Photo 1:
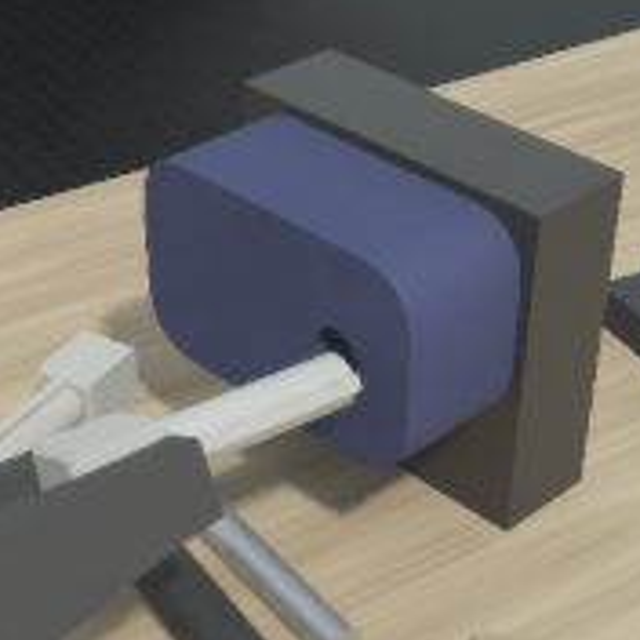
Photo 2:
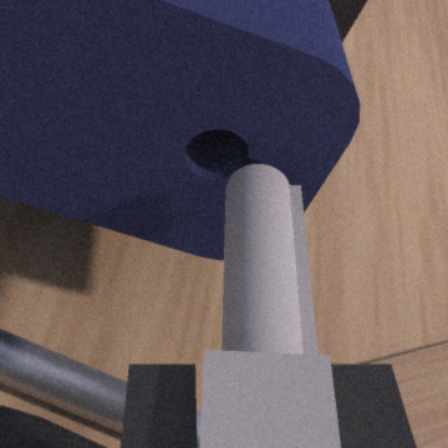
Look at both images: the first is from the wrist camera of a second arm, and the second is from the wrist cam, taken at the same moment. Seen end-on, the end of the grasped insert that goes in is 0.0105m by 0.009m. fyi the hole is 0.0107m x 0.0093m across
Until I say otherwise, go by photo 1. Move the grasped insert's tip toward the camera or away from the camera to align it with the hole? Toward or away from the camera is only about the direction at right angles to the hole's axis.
away

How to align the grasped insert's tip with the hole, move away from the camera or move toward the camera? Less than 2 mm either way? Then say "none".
away

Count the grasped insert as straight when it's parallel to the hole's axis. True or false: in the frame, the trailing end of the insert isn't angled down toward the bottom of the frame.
True

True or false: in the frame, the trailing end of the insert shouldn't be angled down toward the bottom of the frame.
False

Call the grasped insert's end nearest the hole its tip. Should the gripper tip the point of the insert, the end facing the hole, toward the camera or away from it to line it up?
Away from it

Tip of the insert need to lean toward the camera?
No

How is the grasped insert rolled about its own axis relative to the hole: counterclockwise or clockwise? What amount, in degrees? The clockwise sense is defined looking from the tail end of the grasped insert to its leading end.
counterclockwise, 22 degrees

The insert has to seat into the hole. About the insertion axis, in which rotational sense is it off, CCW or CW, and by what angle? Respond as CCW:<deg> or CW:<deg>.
CCW:22

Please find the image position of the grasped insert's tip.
[339, 378]

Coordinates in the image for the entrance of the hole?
[334, 353]

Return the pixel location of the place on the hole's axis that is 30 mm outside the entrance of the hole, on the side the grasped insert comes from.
[198, 426]

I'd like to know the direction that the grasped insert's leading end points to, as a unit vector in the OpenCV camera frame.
[0.76, -0.35, 0.55]

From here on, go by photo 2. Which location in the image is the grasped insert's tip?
[257, 188]

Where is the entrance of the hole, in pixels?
[217, 155]

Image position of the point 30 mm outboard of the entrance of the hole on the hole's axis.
[226, 314]

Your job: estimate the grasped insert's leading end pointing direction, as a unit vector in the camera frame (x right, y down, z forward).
[0.06, -0.49, 0.87]

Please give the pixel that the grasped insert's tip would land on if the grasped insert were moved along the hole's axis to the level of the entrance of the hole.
[255, 166]

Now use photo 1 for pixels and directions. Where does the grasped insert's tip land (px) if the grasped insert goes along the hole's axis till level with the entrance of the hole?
[360, 366]
